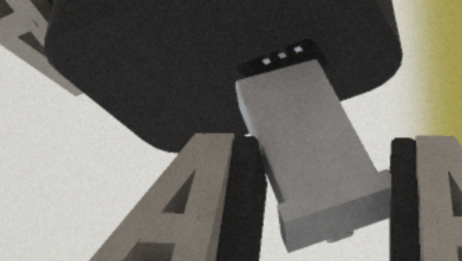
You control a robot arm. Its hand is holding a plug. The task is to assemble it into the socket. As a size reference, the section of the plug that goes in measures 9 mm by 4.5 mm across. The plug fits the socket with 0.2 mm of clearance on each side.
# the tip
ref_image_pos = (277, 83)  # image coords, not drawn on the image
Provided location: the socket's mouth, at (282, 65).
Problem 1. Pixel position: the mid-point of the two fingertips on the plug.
(326, 159)
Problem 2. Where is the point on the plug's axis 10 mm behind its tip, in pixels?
(309, 151)
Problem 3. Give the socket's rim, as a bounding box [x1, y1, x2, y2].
[234, 36, 330, 91]
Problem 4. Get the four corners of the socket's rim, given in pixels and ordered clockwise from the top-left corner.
(234, 66), (311, 36), (330, 64), (256, 91)
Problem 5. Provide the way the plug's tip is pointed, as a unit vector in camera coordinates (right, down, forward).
[-0.38, -0.68, 0.62]
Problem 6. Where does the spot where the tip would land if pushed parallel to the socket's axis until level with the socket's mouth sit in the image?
(276, 58)
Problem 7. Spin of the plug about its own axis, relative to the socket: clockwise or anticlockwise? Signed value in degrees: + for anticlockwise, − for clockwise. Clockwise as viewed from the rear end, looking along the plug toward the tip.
-25
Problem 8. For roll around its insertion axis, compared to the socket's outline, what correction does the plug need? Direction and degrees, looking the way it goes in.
Counterclockwise 25°
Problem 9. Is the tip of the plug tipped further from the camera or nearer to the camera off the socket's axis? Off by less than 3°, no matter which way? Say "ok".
further
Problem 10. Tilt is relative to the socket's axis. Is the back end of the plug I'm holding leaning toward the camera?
Yes.
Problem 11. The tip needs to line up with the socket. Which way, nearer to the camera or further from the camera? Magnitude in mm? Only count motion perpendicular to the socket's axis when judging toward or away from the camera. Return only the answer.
further, 1.2 mm
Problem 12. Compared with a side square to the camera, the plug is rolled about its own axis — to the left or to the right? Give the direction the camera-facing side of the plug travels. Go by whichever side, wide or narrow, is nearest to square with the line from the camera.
right
